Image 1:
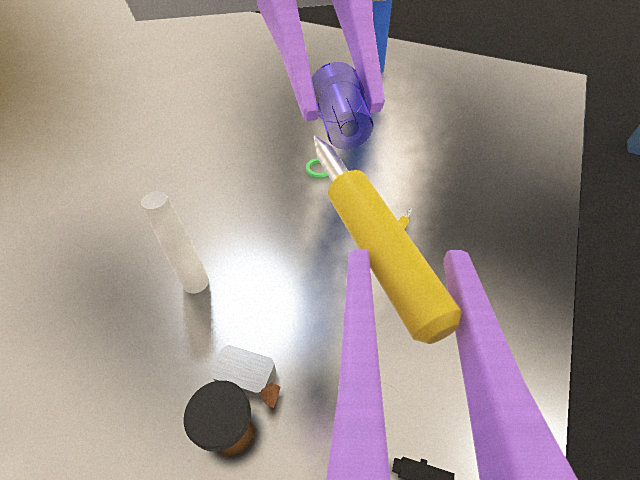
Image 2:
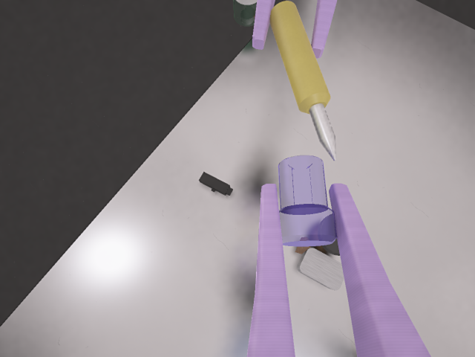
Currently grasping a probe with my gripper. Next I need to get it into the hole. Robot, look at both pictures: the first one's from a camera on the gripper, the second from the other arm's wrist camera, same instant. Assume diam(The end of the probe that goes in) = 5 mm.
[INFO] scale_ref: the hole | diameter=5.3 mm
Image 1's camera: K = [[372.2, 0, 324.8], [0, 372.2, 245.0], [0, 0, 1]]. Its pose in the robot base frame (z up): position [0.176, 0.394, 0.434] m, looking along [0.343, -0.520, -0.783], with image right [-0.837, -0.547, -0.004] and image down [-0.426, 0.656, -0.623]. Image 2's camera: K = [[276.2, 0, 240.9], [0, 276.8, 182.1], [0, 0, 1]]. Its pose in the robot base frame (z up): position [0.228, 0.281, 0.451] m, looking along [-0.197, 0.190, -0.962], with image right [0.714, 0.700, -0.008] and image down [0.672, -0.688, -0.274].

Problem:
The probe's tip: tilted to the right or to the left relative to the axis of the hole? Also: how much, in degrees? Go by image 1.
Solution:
12° left
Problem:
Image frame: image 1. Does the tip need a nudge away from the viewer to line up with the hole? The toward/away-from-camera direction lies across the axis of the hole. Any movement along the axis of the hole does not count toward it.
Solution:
Yes
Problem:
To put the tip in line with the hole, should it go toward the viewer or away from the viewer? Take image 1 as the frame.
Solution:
Away
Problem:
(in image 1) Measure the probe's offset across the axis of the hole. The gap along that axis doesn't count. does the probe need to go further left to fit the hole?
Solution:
no
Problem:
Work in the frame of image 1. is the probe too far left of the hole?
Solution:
yes
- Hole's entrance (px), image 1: [350, 131]
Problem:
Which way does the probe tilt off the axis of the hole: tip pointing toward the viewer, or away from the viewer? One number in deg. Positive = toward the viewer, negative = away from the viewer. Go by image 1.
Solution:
4
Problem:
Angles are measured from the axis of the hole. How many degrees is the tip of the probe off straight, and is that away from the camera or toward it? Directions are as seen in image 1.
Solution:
4°, toward the camera
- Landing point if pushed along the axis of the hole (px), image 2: [335, 163]
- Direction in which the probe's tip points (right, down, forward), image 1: [-0.40, -0.75, 0.53]
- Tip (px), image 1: [314, 136]
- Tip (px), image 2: [335, 160]
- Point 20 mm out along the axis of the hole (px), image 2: [295, 107]
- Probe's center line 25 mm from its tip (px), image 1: [354, 197]
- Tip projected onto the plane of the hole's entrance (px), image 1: [314, 135]
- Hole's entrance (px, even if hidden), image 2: [300, 163]
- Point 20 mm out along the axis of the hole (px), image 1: [369, 180]
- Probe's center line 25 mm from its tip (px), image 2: [311, 93]
